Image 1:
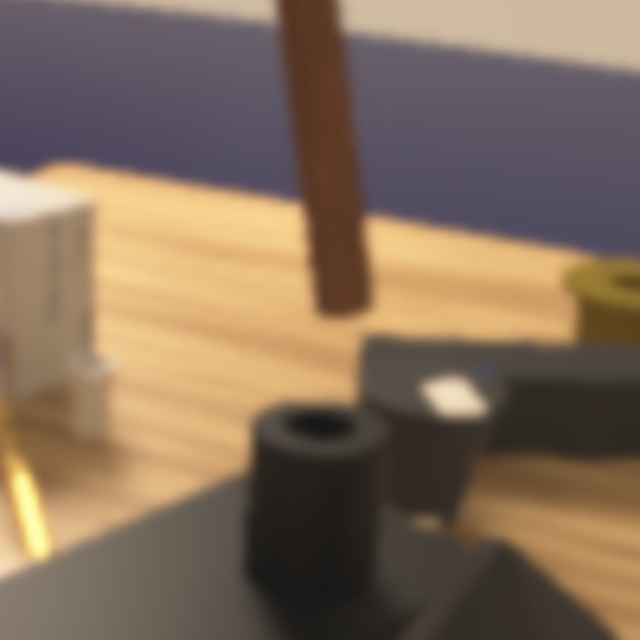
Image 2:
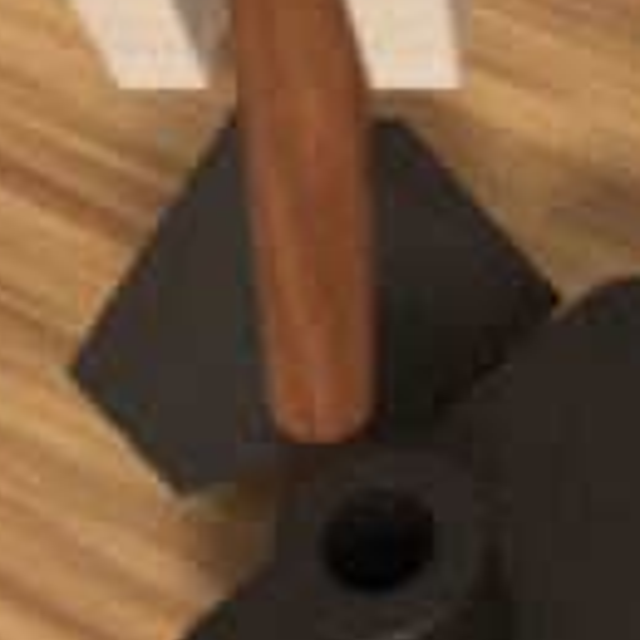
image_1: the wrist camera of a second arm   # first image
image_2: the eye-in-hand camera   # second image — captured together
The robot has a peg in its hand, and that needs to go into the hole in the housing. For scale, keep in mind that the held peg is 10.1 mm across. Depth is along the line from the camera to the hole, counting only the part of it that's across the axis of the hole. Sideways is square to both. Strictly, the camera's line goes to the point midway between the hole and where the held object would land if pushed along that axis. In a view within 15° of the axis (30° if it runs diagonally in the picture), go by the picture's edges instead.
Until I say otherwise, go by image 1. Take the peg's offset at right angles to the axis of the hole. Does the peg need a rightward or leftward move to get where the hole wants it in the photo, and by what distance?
Leftward, 2.7 mm
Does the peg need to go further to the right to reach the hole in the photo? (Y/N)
N
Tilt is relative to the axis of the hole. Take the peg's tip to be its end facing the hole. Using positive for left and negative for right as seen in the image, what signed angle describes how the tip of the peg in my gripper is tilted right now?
-10°
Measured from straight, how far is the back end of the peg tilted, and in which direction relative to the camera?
2°, toward the camera
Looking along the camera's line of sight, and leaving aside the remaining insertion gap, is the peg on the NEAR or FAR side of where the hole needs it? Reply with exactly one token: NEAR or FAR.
NEAR
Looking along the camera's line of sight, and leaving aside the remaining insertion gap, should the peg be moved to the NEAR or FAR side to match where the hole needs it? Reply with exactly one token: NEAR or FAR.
FAR
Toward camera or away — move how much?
5.0 mm away from the camera.
